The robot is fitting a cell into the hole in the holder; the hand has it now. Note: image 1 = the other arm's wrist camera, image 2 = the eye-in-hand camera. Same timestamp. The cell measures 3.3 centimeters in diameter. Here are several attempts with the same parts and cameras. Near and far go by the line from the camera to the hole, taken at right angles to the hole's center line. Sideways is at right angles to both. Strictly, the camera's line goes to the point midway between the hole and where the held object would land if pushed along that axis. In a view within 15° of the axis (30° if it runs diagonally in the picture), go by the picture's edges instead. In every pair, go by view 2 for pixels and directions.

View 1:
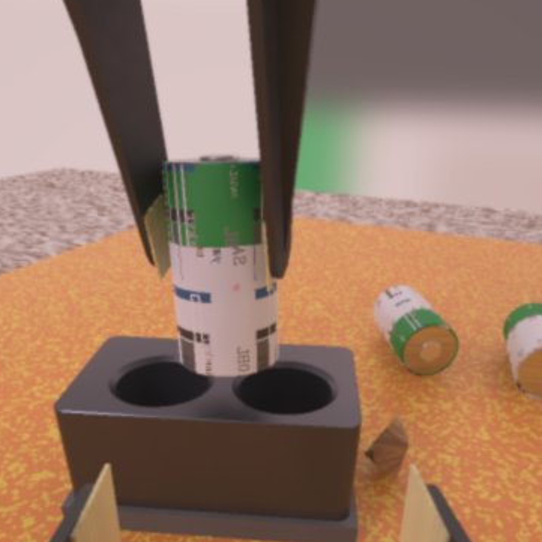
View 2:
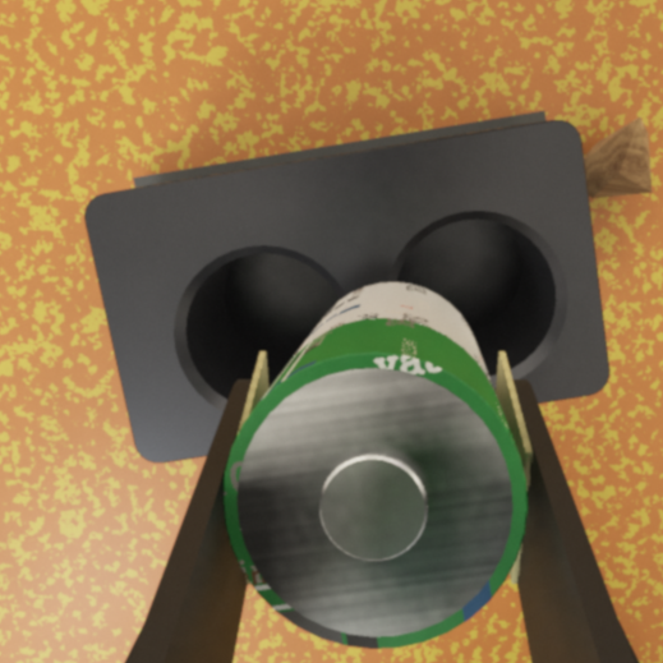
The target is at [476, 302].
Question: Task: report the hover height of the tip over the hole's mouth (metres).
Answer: 0.014 m

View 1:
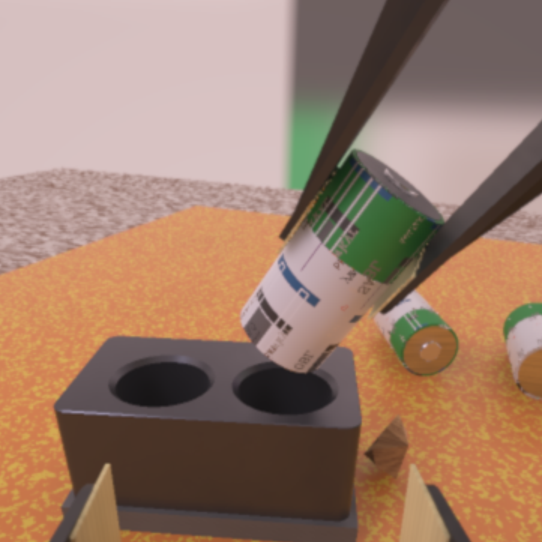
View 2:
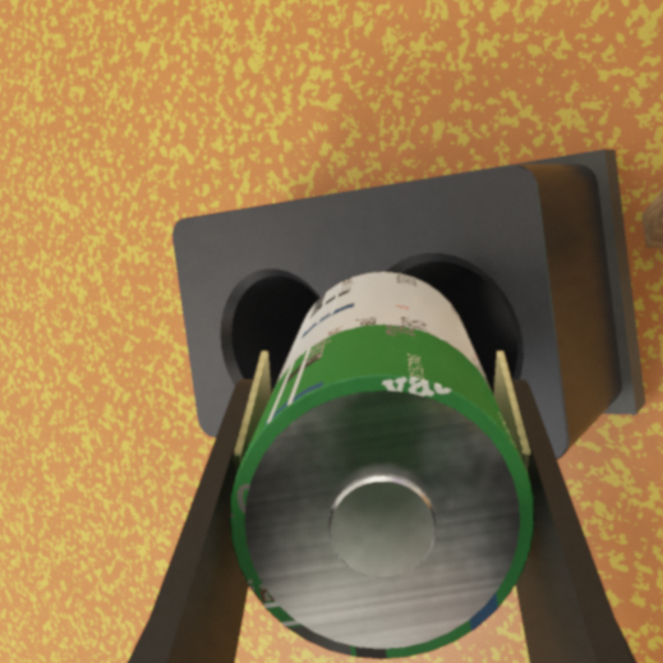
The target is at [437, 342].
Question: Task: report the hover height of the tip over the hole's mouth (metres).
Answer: 0.018 m
